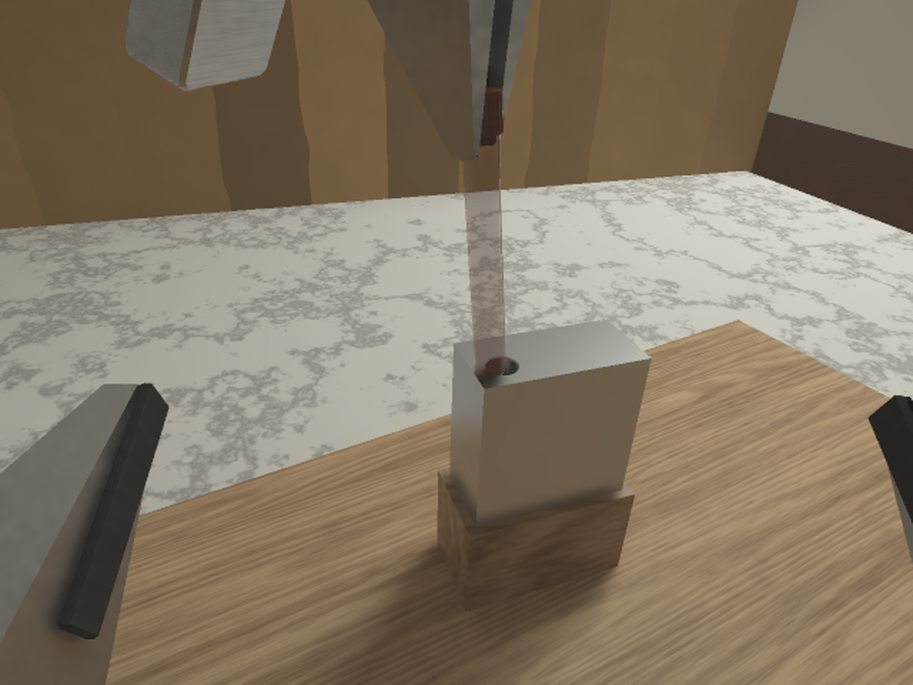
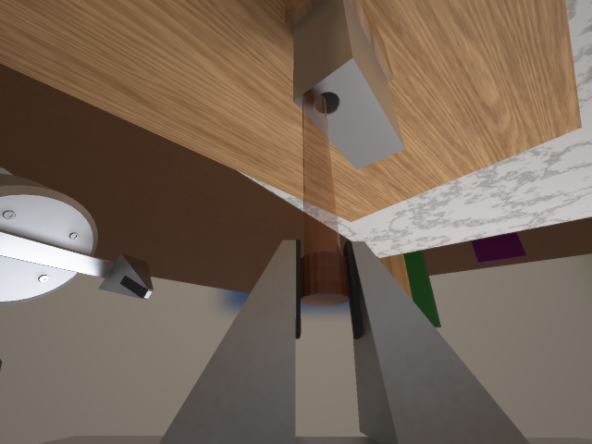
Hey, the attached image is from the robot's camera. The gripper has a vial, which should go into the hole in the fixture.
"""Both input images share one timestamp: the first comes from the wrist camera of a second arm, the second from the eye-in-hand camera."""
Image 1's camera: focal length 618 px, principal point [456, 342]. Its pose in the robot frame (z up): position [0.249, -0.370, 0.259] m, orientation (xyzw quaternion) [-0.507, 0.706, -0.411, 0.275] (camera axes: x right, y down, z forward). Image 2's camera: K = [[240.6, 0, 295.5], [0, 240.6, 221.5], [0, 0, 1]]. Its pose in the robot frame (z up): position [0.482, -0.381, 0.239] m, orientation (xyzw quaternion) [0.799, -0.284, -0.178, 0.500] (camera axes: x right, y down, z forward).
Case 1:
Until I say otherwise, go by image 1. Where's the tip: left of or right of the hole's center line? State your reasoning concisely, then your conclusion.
Tip at [490, 370], hole at [501, 365]
Gap along the axis ≈ 1.7 mm
Pushed straight in, it lands at [490, 373]
Its miss has a component of 10.4 px left
Scale that way ≈ 2.52 px/mm
Offset = 10.4 / 2.52 = 4.1 mm
Final answer: left
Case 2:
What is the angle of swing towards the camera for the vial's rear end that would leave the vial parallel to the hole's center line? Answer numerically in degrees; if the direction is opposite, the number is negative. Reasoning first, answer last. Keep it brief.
Tip at [490, 370]
50 mm back along its center line: [485, 249]
If it were straight, that would be at [498, 250]
The difference has a component of 1.0 px farther from the camera
At about 1.09 px/mm, that's 1.0 / 1.09 = 0.9 mm
Its rear end leans asin(0.9 / 50) = 1° that way, so its tip points closer to the camera
Final answer: 1
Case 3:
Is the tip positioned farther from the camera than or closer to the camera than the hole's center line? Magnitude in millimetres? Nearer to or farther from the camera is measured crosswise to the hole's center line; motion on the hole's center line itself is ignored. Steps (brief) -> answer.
Image 1: tip at [490, 370], hole at [501, 365]
Image 2: tip at [313, 102], hole at [326, 103]
Let g be the gap along the axis, d the offset away from image 1's camera, and s the offset to the right in image 1
s ≈ -4.1 mm
In image 1 it looks -2.1 mm out along the axis: 0.84 g + 0.54 d + 0.01 s = -2.1
In image 2 it looks -6.7 mm across the axis (right is positive): 1.0 d + 0.06 s = -6.7
Solving: g = 1.7 mm, d = -6.5 mm
Final answer: 6.5 mm closer
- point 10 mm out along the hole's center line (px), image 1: [503, 344]
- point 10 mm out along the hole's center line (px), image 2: [327, 117]
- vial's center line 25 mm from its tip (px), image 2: [315, 133]
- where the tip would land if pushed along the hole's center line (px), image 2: [313, 99]
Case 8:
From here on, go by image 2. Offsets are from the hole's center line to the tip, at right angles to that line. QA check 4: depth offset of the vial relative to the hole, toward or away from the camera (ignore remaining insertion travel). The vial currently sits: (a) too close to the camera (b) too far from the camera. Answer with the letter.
a
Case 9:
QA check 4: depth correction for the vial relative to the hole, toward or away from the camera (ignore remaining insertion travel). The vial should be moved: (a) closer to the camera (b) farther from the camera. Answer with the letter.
b
